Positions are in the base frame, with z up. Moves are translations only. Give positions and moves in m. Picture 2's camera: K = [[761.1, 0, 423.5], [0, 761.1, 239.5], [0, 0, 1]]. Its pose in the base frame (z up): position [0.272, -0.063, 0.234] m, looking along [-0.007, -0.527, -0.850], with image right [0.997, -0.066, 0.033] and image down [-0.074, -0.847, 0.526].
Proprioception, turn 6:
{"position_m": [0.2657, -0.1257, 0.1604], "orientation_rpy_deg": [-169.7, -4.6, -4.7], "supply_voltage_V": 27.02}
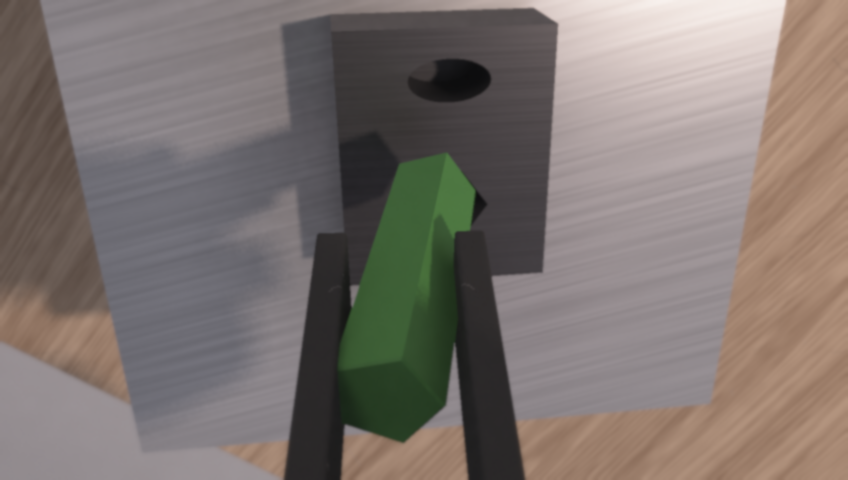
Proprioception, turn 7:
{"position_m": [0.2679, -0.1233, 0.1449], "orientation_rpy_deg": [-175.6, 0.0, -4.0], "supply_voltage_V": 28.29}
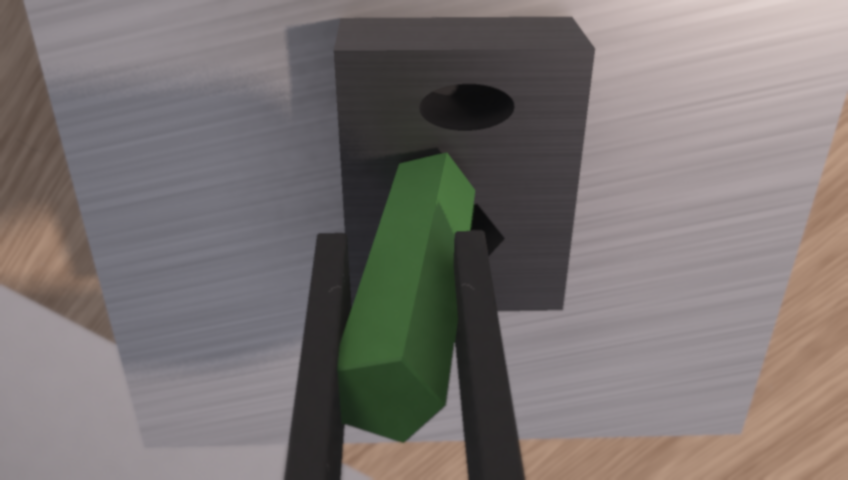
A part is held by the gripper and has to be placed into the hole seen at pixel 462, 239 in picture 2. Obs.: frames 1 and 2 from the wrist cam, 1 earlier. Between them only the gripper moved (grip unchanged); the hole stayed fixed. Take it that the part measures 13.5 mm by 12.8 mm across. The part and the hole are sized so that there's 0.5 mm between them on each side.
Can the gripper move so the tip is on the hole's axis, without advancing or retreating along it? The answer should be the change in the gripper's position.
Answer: [0.0046, -0.0120, 0.0000]

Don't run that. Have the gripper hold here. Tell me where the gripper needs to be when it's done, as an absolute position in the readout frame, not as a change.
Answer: [0.2679, -0.1233, 0.1449]

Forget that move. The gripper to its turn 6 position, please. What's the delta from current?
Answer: [-0.0022, -0.0024, 0.0155]
